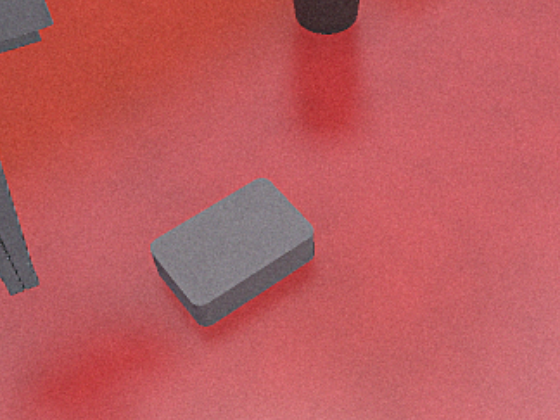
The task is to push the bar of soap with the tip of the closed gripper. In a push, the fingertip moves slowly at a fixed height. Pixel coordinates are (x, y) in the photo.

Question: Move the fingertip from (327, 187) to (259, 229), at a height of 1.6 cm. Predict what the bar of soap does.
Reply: It slides along with almost no turn.
